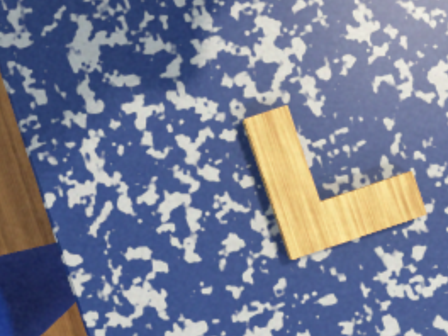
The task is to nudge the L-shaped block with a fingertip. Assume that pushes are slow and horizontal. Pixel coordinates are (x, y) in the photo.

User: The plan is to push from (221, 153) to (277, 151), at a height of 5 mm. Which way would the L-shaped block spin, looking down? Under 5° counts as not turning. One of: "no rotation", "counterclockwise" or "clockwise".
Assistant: clockwise
